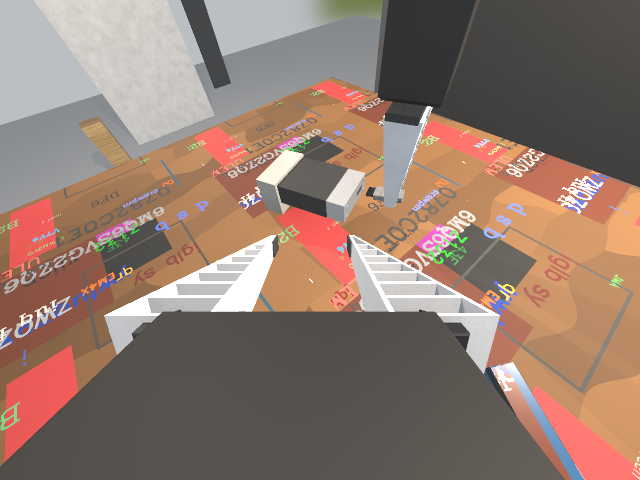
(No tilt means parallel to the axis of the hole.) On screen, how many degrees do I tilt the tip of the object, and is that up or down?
8°, up

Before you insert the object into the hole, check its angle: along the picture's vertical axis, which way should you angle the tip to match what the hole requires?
Up
